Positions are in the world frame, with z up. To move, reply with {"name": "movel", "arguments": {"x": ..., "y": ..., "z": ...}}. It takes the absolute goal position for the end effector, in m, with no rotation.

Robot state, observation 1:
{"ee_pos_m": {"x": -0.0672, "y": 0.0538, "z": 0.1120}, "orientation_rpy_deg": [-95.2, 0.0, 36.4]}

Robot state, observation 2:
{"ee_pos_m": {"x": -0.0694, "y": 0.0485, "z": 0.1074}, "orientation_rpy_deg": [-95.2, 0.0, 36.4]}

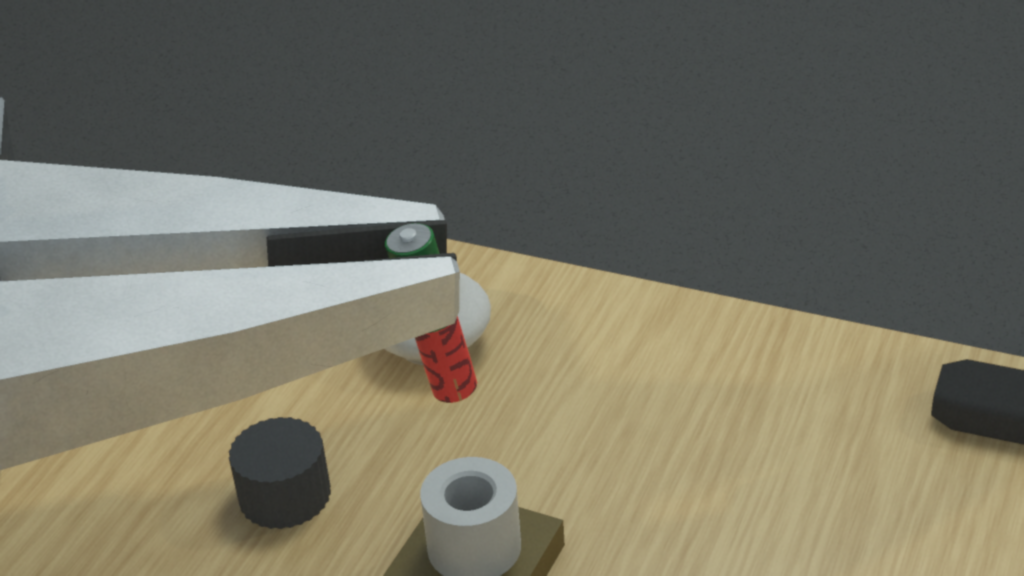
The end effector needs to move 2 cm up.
{"name": "movel", "arguments": {"x": -0.0694, "y": 0.0485, "z": 0.1274}}

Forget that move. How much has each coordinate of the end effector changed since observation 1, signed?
{"x": -0.0022, "y": -0.0053, "z": -0.0046}

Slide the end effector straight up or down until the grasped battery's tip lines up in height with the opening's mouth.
{"name": "movel", "arguments": {"x": -0.0694, "y": 0.0485, "z": 0.0749}}
